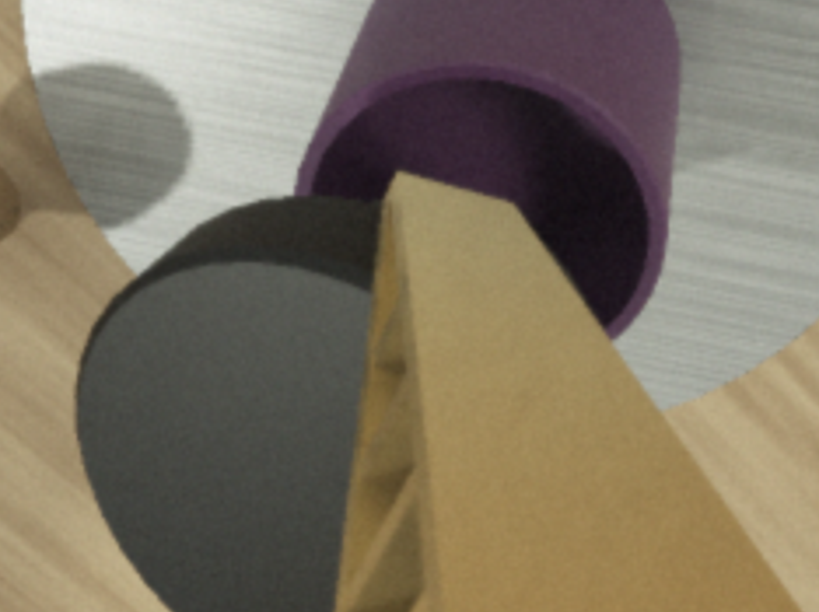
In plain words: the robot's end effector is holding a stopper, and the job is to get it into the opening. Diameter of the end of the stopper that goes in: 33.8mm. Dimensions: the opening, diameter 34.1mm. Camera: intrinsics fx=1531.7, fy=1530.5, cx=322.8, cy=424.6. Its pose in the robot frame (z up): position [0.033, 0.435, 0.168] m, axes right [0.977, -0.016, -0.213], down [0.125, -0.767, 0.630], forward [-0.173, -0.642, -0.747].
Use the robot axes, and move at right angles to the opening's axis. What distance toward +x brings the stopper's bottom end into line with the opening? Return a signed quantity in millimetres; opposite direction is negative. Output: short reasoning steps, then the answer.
Move to the right ≈ 0.1 mm, along [0.99, -0.17, 0.00]
Move away from the viewer ≈ -5.1 mm, along [-0.17, -0.99, 0.00]
x: 0.1 × 0.99 + -5.1 × -0.17 = 1.0 mm
=> 1.0
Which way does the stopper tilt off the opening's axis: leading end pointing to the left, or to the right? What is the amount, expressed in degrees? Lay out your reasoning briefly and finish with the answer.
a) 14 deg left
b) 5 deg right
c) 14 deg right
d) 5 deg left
Leading end at [447, 336]
20 mm back along its center line: [358, 447]
If it were straight, that would be at [411, 472]
The difference has a component of 57.5 px to the left
At about 11.52 px/mm, that's 57.5 / 11.52 = 5.0 mm
Its tail end leans asin(5.0 / 20) = 14° that way, so its leading end points to the right
=> c
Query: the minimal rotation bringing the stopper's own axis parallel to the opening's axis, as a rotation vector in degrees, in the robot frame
[4, 14, 0]
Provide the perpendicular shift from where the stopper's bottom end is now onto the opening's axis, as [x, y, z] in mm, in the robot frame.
[1.0, 5.0, 0.0]
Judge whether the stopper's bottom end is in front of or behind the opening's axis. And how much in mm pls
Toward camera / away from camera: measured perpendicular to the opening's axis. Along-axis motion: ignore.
Behind, 5.1 mm
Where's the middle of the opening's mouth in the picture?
[474, 234]
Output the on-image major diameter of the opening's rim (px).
343 px
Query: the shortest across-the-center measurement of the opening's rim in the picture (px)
288 px
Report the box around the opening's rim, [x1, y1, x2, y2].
[308, 78, 648, 369]
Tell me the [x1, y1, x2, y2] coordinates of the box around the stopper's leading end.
[307, 192, 597, 467]
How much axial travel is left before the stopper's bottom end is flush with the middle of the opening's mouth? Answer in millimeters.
10.7 mm
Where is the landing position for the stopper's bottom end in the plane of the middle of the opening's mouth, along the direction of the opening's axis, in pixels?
[463, 275]
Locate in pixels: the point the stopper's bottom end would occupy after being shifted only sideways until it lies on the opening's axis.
[458, 295]
